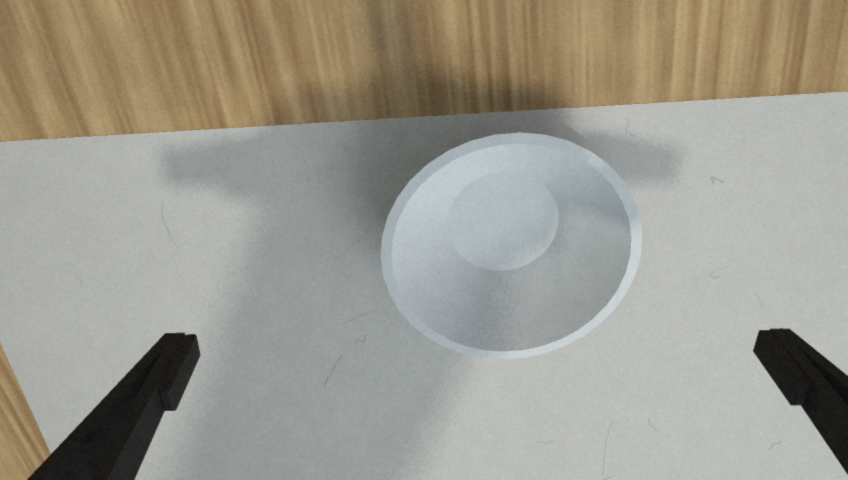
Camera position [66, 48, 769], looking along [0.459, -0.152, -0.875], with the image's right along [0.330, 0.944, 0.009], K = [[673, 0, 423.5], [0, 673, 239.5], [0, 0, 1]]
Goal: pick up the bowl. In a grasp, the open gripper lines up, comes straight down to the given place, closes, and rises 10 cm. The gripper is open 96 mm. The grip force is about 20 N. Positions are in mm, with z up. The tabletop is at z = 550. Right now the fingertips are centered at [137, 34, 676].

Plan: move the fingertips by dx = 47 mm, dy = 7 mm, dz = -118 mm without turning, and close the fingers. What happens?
It's held firmly, and lifts cleanly.
